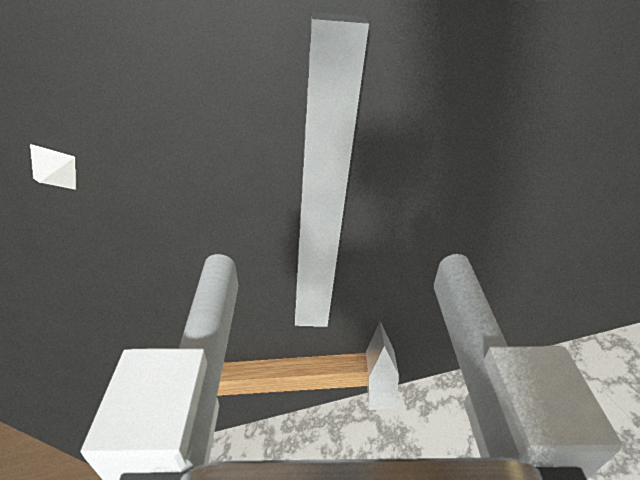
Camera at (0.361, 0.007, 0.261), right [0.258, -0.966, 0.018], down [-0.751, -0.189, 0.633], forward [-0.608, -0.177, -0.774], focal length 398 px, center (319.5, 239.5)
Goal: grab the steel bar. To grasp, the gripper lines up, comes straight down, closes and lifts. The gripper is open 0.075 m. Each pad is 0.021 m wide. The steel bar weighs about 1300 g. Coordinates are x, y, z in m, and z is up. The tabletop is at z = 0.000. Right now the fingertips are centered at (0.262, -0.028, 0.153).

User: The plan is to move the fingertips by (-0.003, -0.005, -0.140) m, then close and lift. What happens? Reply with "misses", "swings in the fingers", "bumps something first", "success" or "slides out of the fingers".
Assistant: swings in the fingers

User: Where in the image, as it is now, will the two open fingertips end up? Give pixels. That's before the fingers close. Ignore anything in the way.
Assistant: (274, 128) and (388, 129)

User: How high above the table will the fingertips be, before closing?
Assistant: 0.012 m
